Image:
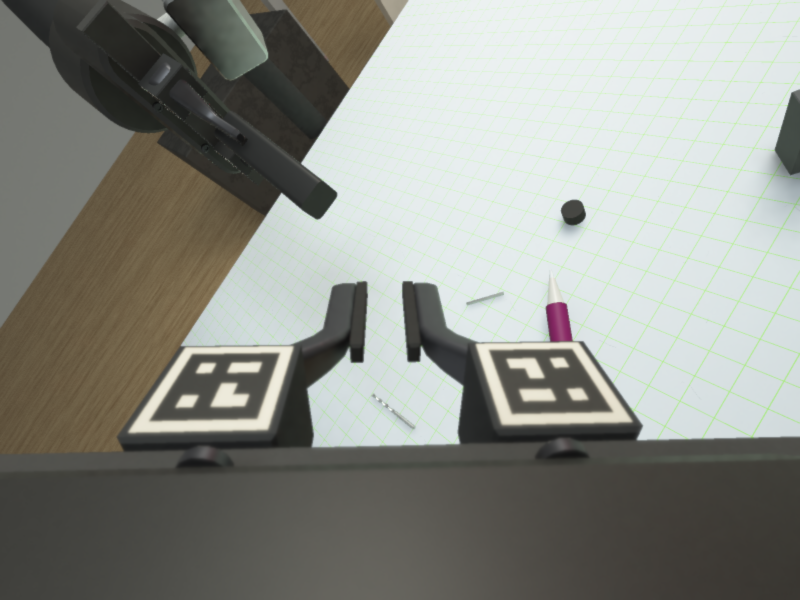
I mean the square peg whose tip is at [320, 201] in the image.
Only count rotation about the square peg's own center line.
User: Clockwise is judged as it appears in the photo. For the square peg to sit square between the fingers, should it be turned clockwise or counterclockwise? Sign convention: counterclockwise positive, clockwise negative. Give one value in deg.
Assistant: -7
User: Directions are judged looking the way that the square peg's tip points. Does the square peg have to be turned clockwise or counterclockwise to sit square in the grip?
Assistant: counterclockwise
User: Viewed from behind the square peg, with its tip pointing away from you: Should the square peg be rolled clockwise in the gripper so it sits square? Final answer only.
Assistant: no
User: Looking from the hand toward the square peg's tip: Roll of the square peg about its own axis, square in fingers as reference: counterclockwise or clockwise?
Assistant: clockwise
